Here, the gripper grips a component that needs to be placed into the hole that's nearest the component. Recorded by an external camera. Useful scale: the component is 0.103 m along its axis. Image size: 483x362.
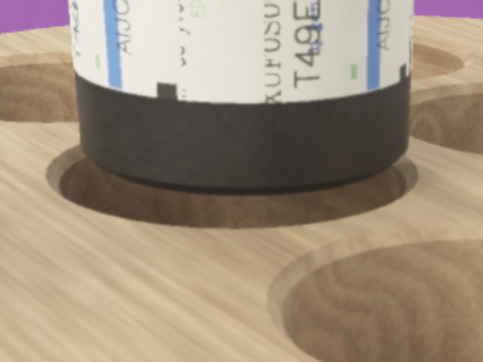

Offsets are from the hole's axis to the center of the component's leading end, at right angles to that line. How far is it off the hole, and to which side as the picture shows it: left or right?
2 mm to the right
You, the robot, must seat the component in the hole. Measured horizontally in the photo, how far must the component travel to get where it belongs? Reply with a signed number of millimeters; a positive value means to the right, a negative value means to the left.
-2 mm
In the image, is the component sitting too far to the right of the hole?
Yes
